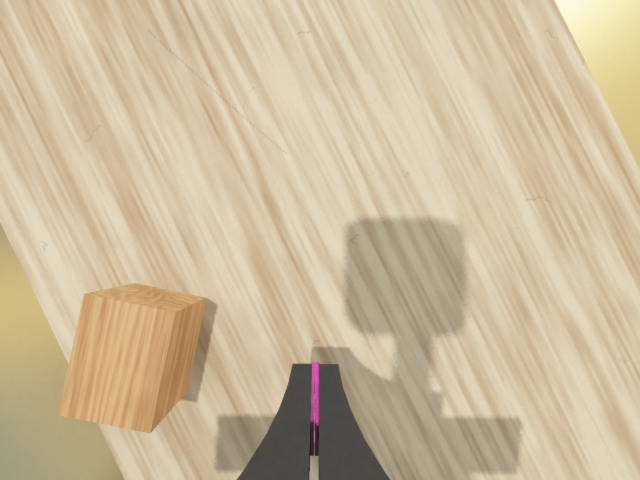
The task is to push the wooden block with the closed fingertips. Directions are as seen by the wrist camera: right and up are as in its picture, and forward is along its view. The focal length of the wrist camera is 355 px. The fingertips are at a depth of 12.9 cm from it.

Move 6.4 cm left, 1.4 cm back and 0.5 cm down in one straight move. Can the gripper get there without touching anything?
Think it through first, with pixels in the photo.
Path of the gripper's tip: [315, 376] to [116, 410]
Height above the table: 3.1 cm to 4.5 cm
Nothing is in the way.
Answer: Yes
